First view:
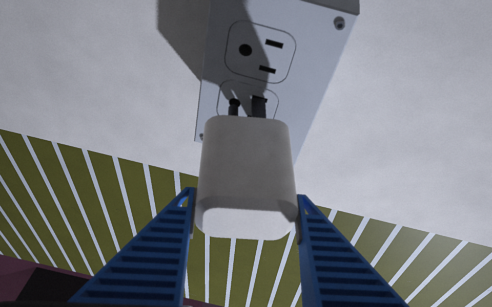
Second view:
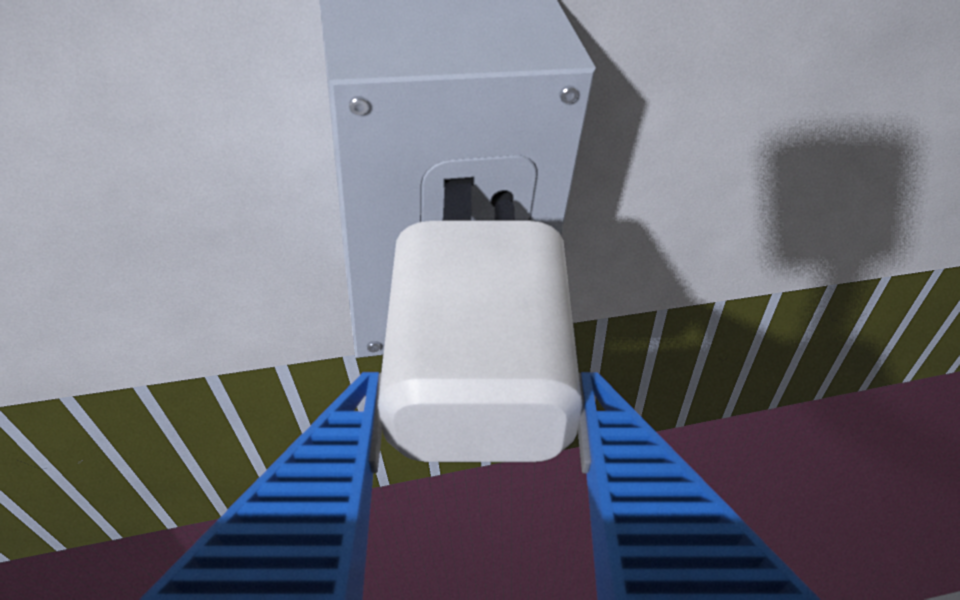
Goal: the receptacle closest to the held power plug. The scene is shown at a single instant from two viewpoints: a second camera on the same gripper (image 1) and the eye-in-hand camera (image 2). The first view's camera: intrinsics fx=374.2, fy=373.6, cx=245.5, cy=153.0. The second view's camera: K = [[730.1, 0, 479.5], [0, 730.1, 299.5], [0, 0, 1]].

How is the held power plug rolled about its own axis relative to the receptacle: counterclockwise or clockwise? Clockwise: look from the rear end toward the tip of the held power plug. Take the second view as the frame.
Counterclockwise
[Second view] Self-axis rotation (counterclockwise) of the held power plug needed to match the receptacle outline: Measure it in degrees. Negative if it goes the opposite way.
-4
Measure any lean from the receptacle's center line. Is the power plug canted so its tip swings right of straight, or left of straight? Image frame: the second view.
Right
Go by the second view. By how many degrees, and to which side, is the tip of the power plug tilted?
11° to the right
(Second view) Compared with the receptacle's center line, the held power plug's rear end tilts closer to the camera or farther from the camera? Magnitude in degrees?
Closer, 3°
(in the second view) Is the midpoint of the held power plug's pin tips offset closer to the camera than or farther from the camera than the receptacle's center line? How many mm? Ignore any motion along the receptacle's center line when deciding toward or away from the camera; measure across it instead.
0.0 mm
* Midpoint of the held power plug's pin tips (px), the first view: x=245, y=108
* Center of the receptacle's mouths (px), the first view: x=246, y=106
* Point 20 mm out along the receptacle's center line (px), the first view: x=237, y=134
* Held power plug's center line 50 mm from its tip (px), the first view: x=245, y=194
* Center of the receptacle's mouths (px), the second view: x=478, y=201
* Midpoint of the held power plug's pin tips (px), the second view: x=480, y=205
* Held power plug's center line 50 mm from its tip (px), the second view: x=480, y=373
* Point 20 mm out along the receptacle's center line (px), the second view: x=496, y=258
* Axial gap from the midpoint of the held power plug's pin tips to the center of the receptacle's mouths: 1.8 mm
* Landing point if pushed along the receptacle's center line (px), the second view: x=478, y=201
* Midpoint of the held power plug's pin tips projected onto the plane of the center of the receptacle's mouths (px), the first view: x=246, y=106
